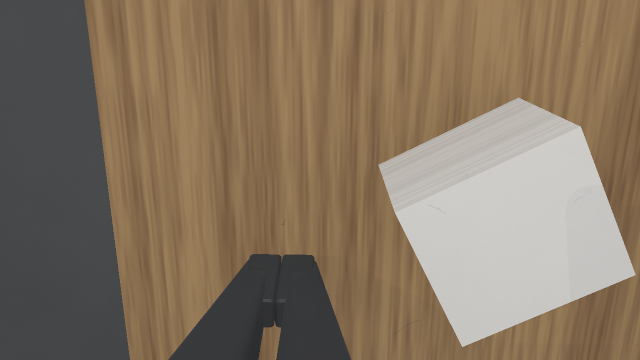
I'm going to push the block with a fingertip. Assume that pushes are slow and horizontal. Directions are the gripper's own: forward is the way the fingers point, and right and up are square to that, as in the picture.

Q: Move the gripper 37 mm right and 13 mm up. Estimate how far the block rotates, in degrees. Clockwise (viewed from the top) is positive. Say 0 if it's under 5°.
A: 0

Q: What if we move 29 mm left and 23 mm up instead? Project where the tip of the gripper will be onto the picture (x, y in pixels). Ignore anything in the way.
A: (163, 181)

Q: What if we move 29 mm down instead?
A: (283, 359)

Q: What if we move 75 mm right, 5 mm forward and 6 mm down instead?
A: (557, 280)

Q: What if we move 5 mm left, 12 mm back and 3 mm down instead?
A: (259, 300)

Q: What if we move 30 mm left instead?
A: (166, 264)

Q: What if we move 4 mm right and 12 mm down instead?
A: (297, 305)
